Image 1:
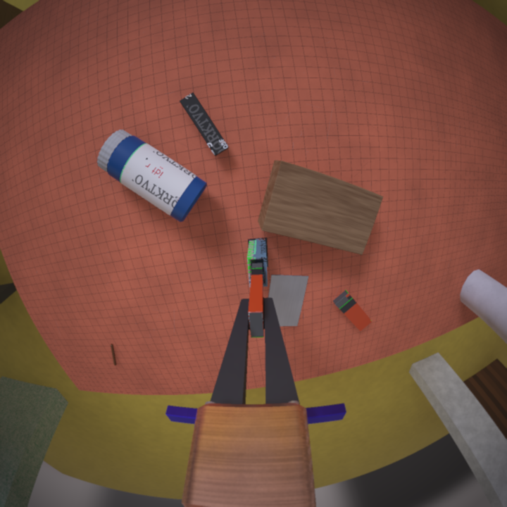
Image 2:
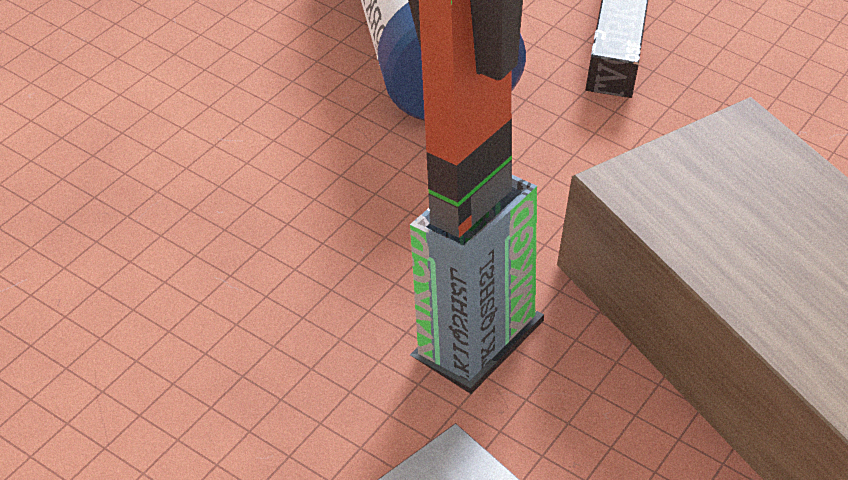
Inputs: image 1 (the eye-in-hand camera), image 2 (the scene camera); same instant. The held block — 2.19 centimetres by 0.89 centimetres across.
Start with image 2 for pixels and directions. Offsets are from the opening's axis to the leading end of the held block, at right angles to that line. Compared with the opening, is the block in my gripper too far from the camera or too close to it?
It's too close to the camera.

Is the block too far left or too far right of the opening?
left

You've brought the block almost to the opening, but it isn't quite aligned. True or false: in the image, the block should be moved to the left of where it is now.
False
